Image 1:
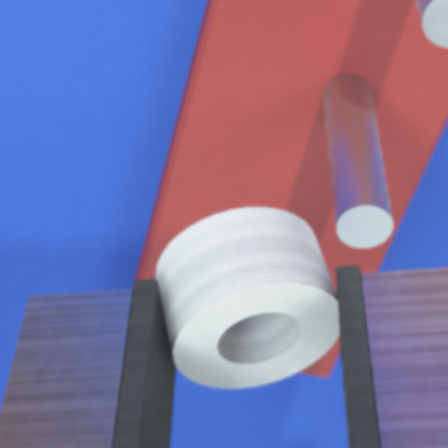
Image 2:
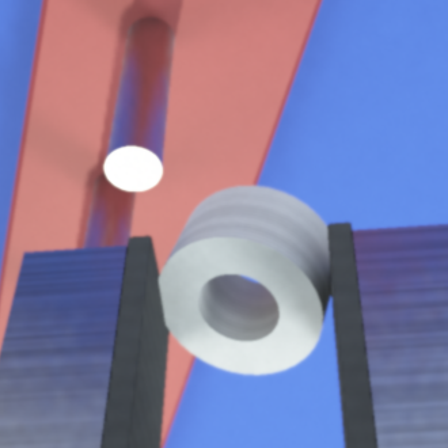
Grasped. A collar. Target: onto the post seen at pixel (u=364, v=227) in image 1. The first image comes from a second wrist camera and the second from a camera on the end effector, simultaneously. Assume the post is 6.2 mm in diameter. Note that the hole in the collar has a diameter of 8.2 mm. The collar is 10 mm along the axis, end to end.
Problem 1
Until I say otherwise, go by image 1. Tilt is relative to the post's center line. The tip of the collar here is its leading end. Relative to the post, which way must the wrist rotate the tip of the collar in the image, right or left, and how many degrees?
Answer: Right, 13 degrees
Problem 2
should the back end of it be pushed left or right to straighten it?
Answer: left
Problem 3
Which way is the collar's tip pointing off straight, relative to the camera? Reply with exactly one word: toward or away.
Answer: toward
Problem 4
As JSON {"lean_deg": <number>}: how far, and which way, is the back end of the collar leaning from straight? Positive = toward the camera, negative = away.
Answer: {"lean_deg": -10}
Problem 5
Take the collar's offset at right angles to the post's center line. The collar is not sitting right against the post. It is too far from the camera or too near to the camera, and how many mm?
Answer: Too near to the camera, by 4.5 mm.
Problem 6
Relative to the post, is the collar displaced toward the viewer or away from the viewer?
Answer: Toward the viewer
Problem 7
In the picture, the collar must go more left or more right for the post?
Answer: More right
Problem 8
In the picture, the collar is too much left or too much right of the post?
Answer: Too much left
